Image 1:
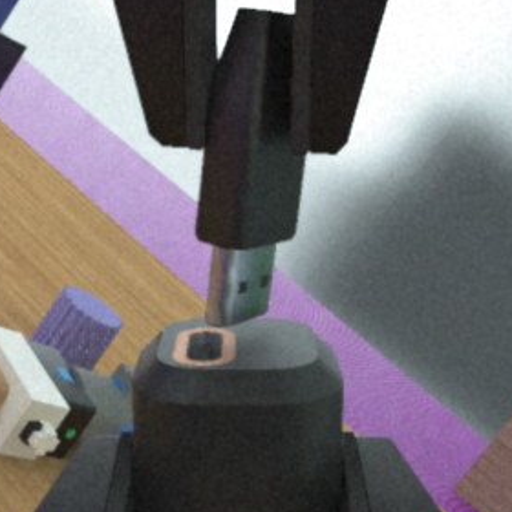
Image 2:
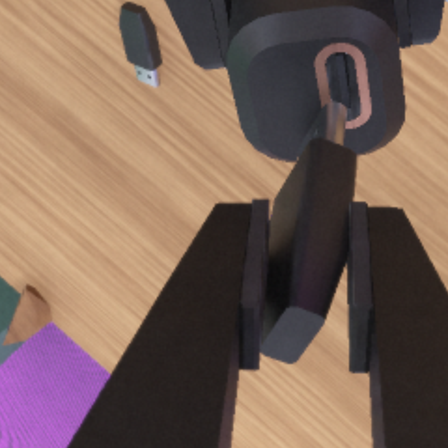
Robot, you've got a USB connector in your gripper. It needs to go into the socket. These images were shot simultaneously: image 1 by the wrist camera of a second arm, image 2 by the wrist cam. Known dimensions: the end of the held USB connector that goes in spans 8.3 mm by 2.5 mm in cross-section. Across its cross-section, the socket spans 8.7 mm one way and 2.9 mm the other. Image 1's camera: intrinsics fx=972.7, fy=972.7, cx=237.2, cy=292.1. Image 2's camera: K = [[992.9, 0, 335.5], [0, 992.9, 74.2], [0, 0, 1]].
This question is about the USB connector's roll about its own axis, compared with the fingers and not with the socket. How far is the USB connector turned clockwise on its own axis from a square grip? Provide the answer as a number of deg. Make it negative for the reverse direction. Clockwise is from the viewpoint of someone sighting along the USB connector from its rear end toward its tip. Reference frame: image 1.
23
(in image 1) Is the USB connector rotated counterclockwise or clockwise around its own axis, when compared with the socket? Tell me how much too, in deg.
32° clockwise
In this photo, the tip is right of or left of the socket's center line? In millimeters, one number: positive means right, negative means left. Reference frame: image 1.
2.7
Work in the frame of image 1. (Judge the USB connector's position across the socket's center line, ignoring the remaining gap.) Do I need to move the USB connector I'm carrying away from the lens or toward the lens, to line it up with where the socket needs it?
I need to move it toward the lens.
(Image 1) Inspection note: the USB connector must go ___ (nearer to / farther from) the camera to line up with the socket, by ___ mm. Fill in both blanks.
Nearer to, 4.0 mm
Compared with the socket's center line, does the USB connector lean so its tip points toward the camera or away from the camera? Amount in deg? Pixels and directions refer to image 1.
1° away
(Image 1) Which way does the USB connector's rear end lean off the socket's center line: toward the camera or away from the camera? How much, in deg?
1° toward
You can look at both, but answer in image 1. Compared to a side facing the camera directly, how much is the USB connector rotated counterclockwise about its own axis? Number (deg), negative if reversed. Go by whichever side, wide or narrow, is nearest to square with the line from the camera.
-30
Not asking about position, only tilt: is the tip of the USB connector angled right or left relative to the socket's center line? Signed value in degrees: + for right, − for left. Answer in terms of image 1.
-7
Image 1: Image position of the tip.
[236, 317]
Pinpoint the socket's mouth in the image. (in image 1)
[205, 346]
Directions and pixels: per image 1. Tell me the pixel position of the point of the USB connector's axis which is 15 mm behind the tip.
[257, 145]
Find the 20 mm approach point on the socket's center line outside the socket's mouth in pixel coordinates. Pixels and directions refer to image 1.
[202, 101]
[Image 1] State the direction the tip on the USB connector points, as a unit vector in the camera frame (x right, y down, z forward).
[-0.11, 0.96, 0.25]
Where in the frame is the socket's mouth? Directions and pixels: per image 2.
[343, 87]
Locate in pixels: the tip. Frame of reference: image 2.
[322, 130]
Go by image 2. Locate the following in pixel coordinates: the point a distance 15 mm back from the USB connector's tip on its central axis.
[306, 237]
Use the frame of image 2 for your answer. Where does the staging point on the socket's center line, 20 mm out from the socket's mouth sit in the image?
[352, 232]
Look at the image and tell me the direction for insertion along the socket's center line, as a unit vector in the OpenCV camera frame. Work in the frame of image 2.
[-0.03, -0.59, 0.80]
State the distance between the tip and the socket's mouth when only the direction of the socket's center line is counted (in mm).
1.3
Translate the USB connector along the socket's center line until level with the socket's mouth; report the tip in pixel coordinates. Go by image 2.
[322, 121]
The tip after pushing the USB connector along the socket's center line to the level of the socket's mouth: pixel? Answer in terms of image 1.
[236, 332]
